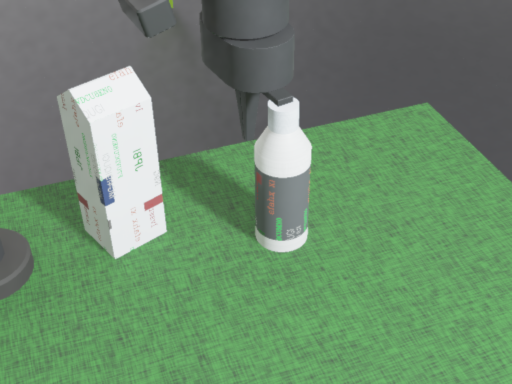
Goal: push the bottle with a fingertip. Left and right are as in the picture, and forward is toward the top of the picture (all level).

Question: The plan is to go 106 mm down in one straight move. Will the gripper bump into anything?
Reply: Yes.
